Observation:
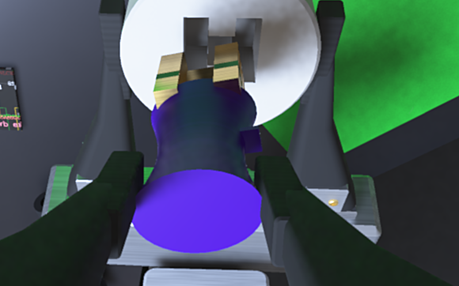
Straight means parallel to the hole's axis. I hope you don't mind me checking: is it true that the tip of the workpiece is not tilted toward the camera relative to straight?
Yes

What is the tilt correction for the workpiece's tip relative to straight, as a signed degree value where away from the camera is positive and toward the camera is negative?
-10°

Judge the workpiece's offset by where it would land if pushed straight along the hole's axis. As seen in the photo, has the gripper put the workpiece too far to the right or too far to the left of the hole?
It has put it too far to the left.

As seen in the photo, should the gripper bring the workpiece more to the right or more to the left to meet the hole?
It should bring it more to the right.

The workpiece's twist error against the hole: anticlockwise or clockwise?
The twist error is anticlockwise.

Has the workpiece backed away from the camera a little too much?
Yes

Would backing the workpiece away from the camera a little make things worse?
Yes

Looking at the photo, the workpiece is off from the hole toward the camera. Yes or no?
No

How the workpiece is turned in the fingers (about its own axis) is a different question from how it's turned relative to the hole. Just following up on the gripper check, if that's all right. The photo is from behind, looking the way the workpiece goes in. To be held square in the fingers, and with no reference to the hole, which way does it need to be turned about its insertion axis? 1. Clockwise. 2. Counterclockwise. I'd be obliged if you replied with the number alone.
1

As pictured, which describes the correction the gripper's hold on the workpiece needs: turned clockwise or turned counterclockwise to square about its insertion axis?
It needs to be turned clockwise.
